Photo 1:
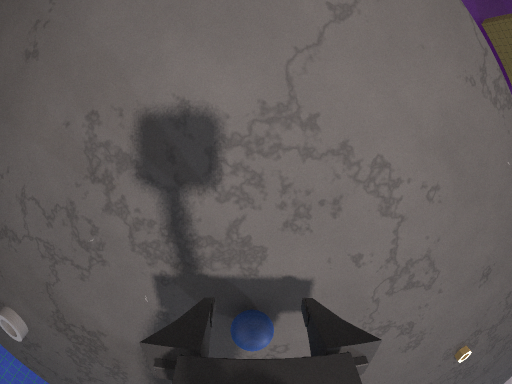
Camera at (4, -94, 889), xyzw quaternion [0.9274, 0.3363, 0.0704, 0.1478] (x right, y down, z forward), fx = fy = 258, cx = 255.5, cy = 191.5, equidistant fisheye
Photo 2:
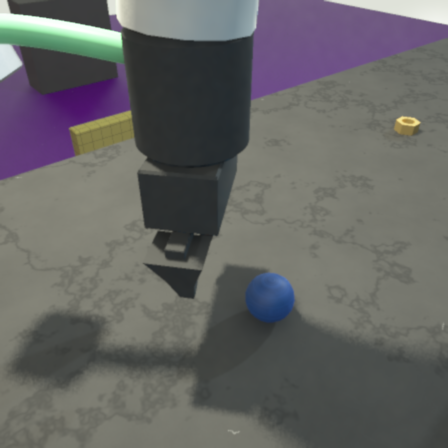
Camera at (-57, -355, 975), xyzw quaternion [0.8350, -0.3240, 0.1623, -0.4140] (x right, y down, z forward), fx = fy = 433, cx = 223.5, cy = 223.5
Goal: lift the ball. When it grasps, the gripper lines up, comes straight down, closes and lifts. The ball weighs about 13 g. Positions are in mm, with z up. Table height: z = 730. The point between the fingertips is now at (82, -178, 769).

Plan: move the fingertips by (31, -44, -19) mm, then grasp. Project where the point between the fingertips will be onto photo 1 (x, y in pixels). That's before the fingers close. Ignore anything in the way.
(251, 335)

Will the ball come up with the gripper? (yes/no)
yes

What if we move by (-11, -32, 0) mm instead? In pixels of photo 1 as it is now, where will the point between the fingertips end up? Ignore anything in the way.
(215, 321)

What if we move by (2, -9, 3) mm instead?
(252, 316)
